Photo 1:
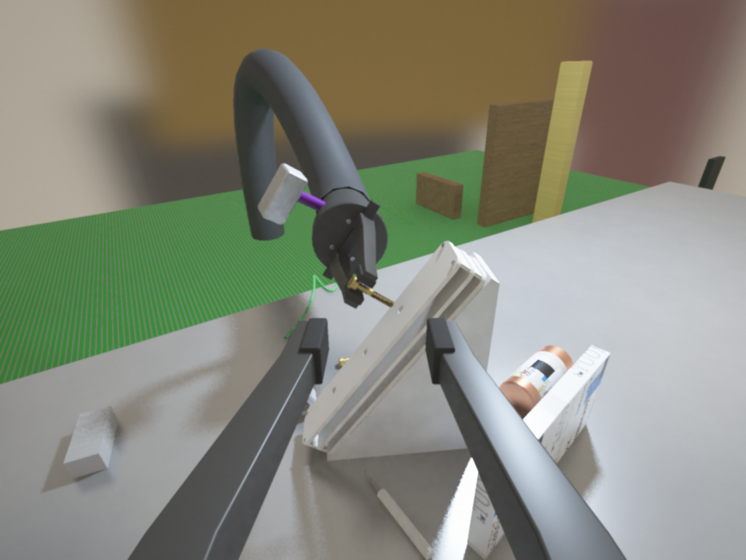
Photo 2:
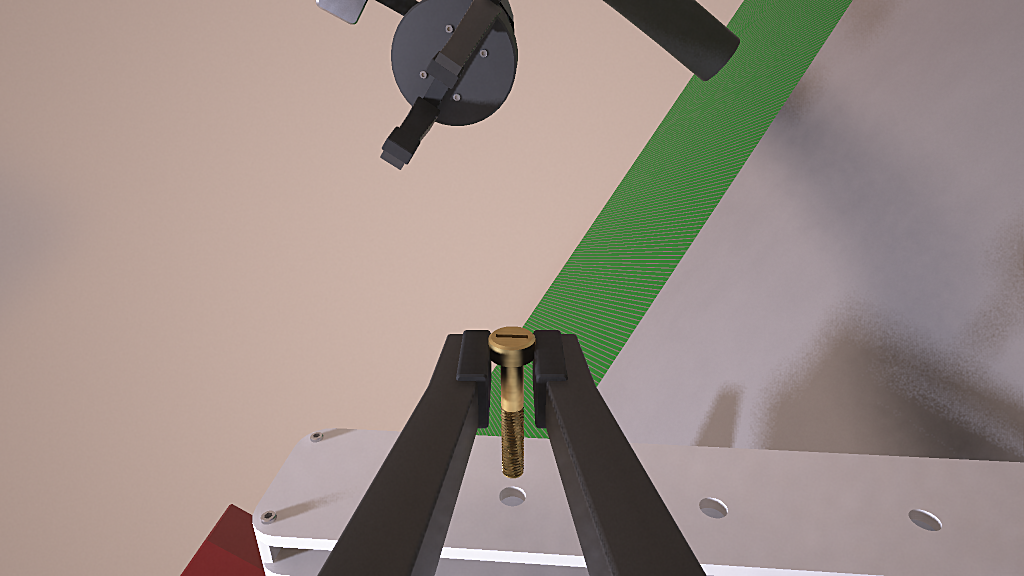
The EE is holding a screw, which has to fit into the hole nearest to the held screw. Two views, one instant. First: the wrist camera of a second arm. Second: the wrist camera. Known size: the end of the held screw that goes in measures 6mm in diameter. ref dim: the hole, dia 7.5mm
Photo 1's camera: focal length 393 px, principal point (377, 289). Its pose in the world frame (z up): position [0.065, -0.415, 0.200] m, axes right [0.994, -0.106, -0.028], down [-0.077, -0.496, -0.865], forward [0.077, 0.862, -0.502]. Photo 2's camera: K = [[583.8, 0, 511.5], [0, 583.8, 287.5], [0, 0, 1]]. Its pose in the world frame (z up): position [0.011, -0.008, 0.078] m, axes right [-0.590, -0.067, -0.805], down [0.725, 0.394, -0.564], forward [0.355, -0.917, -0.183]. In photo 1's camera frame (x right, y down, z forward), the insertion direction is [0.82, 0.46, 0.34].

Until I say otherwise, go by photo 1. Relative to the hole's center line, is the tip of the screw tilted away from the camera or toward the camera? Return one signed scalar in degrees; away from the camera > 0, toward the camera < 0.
0
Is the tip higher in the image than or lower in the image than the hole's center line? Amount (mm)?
Lower, 0.2 mm
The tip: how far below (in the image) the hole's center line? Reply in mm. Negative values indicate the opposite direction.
0.2
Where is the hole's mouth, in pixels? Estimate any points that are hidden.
(400, 309)
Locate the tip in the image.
(392, 304)
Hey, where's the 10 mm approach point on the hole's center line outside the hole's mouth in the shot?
(391, 303)
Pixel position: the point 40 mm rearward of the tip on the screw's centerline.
(353, 282)
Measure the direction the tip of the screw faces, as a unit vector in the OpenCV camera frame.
[0.82, 0.46, 0.34]
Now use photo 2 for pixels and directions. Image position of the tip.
(512, 471)
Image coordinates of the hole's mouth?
(512, 496)
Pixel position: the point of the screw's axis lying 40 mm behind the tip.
(511, 343)
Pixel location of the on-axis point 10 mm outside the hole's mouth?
(512, 468)
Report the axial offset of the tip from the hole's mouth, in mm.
8.8 mm
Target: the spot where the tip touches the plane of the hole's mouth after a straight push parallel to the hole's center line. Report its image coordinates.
(513, 496)
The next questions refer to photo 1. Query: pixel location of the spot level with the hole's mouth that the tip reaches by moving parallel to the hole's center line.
(400, 309)
